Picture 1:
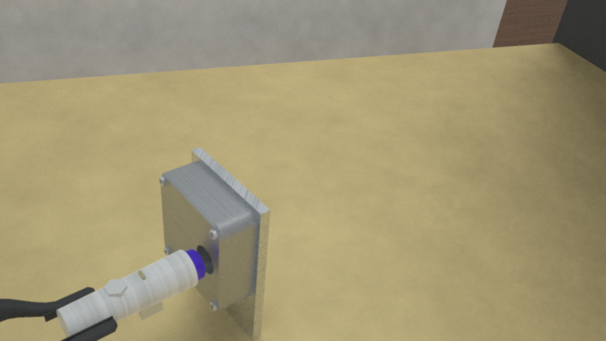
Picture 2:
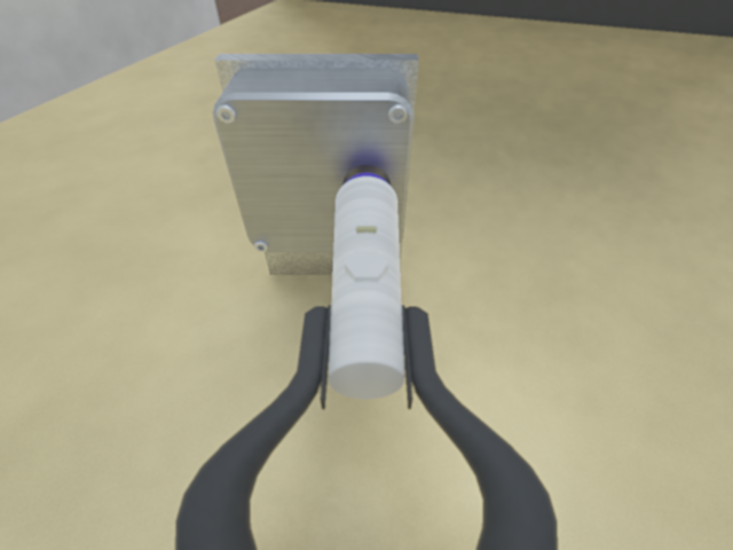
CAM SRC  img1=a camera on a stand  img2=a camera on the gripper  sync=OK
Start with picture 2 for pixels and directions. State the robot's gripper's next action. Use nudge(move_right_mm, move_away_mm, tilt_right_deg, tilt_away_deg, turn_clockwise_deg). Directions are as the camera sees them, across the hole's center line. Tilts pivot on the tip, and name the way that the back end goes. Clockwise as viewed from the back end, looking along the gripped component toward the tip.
nudge(0.1, 0.0, 0, 0, 0)
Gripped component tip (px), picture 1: (197, 263)
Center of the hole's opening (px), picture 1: (204, 259)
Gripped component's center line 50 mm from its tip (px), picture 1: (108, 305)
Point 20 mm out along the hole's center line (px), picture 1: (171, 275)
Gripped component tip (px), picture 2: (366, 193)
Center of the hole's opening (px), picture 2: (366, 186)
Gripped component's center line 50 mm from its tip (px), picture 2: (366, 304)
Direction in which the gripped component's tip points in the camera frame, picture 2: [0.00, -0.72, 0.69]
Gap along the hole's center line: 4.5 mm
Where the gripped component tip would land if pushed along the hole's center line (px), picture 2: (366, 186)
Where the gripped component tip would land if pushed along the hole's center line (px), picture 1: (204, 259)
